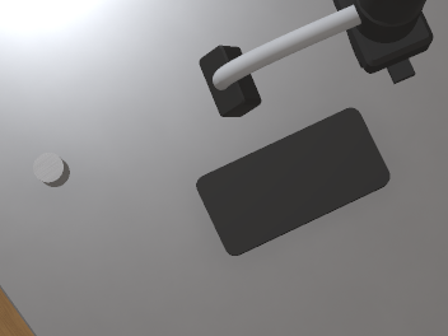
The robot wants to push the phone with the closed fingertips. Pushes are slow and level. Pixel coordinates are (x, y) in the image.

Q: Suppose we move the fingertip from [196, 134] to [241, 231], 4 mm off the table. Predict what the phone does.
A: It slides, and turns counterclockwise by about 35° (seen from above).
